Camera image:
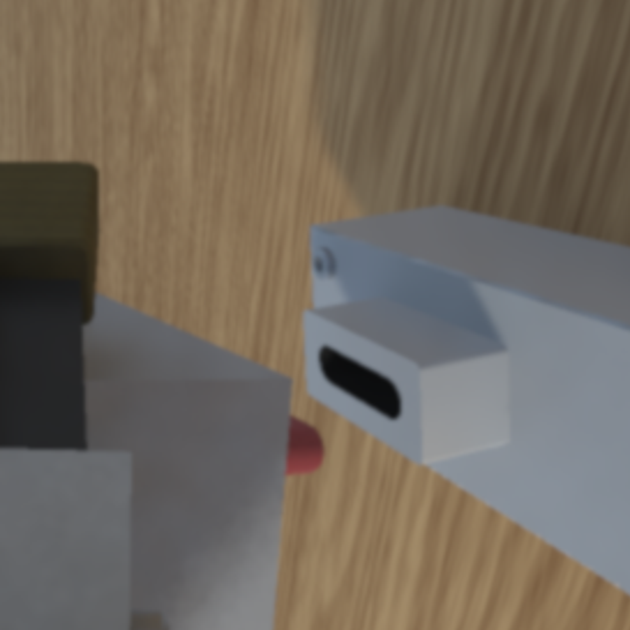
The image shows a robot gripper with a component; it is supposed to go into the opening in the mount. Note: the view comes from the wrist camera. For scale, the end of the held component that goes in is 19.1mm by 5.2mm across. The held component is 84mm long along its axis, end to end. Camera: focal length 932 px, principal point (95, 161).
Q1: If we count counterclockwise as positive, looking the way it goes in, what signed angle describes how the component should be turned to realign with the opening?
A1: -3°

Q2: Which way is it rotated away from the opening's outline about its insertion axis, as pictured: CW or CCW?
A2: CCW

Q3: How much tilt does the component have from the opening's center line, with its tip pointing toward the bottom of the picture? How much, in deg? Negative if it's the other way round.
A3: +7

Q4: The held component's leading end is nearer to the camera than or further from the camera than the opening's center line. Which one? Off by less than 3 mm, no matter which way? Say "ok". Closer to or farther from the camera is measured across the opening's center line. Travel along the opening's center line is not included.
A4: nearer

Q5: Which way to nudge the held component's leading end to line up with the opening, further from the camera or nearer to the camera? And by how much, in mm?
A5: further, 9.8 mm

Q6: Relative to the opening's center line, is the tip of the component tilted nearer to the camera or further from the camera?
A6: further

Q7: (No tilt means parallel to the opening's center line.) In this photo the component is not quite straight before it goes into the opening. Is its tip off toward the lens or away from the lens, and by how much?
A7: Away from the lens, 9°
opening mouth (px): (357, 380)
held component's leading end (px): (276, 429)
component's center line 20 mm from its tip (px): (125, 438)
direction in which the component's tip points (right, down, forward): [0.92, 0.06, 0.40]
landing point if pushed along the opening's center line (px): (405, 401)
